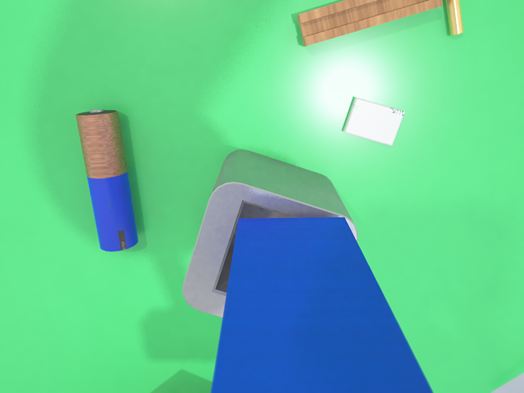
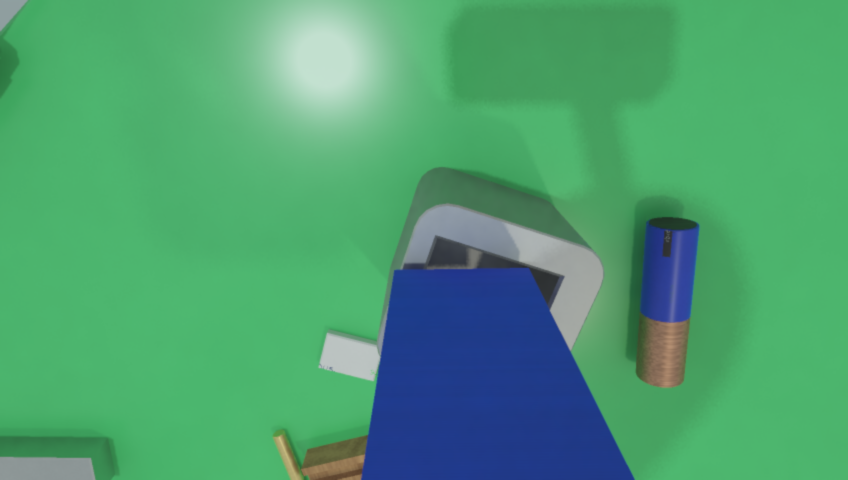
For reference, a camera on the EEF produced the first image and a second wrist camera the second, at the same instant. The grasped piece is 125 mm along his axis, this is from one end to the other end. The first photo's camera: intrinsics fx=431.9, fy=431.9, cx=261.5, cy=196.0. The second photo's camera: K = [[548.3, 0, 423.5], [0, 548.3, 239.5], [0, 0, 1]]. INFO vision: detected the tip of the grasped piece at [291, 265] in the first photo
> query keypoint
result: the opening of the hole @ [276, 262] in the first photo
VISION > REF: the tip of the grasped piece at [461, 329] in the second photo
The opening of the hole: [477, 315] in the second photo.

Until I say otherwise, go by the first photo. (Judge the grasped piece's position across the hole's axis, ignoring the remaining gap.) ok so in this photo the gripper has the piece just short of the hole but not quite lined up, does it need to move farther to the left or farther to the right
farther to the left

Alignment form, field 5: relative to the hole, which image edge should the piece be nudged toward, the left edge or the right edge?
Left edge

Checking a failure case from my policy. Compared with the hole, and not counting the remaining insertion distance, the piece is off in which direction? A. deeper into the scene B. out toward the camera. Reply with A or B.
B

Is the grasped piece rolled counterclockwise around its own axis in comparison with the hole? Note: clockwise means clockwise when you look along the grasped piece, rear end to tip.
Yes

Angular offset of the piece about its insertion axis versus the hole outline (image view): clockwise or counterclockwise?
counterclockwise
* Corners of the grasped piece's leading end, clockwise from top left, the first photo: [238, 218], [344, 217], [340, 309], [241, 310]
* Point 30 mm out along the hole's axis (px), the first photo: [279, 306]
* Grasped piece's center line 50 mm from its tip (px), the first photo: [303, 355]
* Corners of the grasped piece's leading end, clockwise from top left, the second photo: [394, 269], [528, 268], [523, 385], [398, 386]
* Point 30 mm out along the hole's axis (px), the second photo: [488, 369]
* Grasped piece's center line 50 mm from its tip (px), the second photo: [476, 444]
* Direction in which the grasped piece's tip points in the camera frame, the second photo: [0.00, -0.30, 0.95]
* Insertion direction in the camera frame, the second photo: [0.00, -0.30, 0.95]
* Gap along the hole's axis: 5.8 mm
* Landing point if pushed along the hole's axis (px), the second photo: [459, 320]
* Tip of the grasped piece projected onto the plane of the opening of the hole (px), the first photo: [290, 258]

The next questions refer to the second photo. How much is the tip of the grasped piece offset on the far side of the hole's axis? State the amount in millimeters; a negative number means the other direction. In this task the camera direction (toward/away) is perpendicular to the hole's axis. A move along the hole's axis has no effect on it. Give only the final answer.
0.8

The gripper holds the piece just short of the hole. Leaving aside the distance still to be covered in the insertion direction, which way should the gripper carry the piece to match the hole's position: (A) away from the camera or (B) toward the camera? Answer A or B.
B
